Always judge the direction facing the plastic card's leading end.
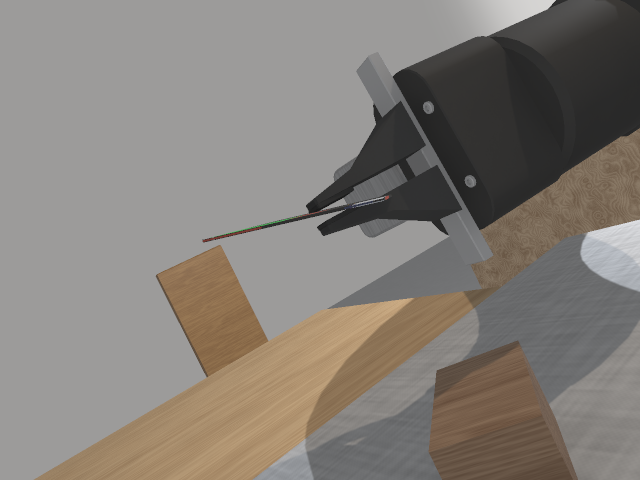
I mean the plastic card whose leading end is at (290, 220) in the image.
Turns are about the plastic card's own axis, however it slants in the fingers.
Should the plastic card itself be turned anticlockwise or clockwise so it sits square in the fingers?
Anticlockwise

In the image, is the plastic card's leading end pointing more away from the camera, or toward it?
Toward

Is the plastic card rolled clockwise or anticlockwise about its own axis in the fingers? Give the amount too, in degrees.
Clockwise, 16.7°
